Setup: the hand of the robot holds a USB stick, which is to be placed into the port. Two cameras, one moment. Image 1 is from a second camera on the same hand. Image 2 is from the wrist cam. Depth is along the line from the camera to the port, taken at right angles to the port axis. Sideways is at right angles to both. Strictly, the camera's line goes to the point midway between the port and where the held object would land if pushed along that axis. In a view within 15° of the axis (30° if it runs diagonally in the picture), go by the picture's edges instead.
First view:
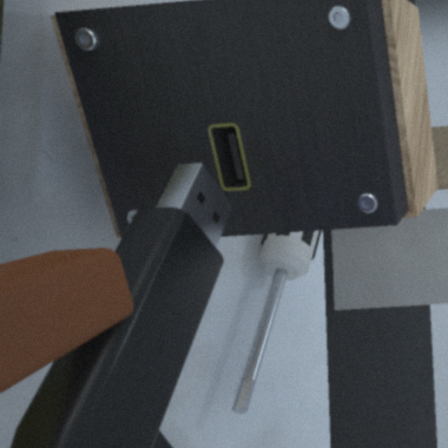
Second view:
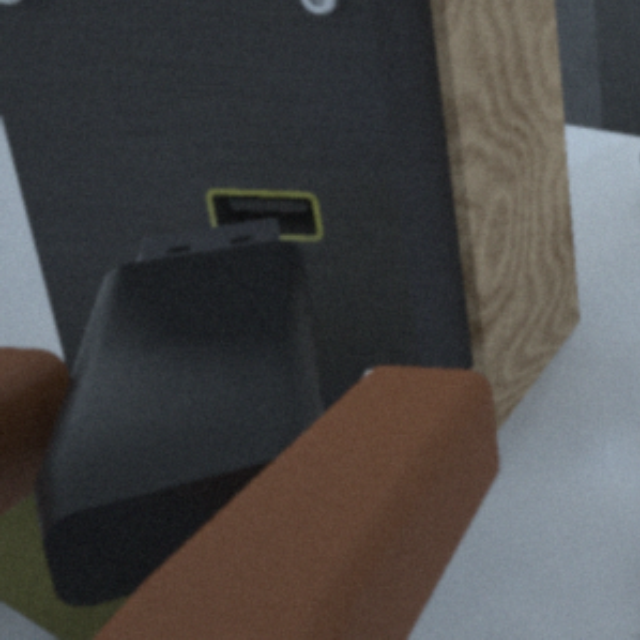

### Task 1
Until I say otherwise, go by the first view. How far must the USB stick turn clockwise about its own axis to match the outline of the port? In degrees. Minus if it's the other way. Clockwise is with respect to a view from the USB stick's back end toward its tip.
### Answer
-1
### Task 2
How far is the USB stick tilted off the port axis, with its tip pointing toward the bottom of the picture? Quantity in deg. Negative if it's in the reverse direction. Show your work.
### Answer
Tip at (207, 186)
30 mm back along its center line: (140, 329)
If it were straight, that would be at (77, 230)
The difference has a component of 120.3 px toward the bottom of the picture
At about 7.17 px/mm, that's 120.3 / 7.17 = 16.8 mm
Its back end leans asin(16.8 / 30) = 34° that way, so its tip points toward the top of the picture
=> -34
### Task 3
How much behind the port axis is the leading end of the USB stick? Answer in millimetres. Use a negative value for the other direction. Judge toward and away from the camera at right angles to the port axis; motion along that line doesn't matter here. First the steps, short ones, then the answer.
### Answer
The first view: tip at (207, 186), port at (229, 157)
The second view: tip at (215, 245), port at (265, 215)
Let g be the gap along the axis, d the offset away from the first view's camera, and s the offset downward in the first view
s ≈ 3.9 mm
In the first view it looks 5.5 mm out along the axis: 0.5 g + 0.87 d - 0.03 s = 5.5
In the second view it looks 0.3 mm across the axis (down is positive): 0.95 d + 0.3 s = 0.3
Solving: g = 12.8 mm, d = -0.9 mm
=> -0.9
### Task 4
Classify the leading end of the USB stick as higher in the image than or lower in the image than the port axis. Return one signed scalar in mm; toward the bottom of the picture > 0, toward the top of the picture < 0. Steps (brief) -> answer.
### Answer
Tip at (207, 186), port at (229, 157)
Gap along the axis ≈ 12.9 mm
Pushed straight in, it lands at (241, 174)
Its miss has a component of 19.3 px toward the bottom of the picture
Scale that way ≈ 4.95 px/mm
Offset = 19.3 / 4.95 = 3.9 mm
=> +3.9
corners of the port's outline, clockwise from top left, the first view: (210, 127), (235, 125), (248, 186), (224, 188)
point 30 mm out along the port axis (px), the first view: (127, 185)
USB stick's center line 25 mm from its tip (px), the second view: (205, 343)
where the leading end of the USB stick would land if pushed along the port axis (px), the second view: (291, 203)
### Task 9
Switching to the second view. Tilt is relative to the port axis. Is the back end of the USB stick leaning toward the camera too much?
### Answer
Yes
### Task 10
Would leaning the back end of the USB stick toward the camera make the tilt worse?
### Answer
Yes
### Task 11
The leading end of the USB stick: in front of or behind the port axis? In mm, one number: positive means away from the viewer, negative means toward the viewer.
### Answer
-4.0
